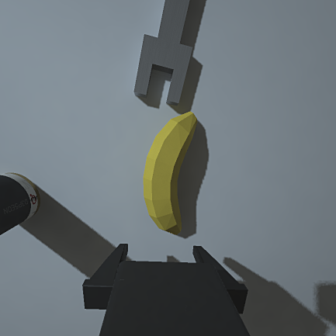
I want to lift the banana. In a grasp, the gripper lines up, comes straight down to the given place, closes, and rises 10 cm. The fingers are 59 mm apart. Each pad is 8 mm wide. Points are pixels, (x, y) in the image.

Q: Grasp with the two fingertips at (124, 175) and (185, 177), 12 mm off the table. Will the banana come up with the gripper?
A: Yes.
